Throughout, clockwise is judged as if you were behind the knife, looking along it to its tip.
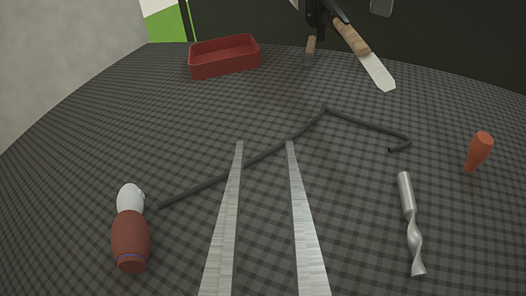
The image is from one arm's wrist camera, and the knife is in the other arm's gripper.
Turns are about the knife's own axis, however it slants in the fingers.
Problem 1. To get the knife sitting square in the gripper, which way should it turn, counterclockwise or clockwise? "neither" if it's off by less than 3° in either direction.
Counterclockwise
